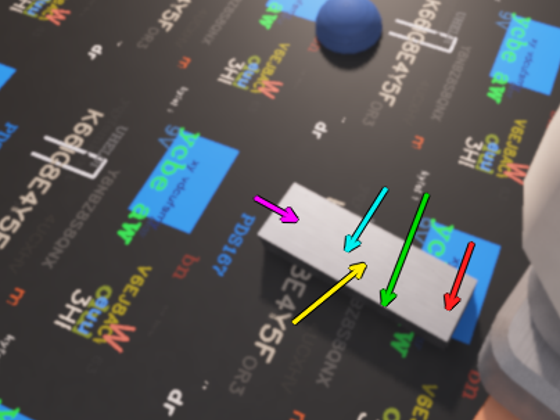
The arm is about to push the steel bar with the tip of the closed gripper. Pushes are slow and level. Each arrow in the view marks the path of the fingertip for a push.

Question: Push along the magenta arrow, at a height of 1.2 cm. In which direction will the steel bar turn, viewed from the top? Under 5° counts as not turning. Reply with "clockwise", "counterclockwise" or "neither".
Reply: neither
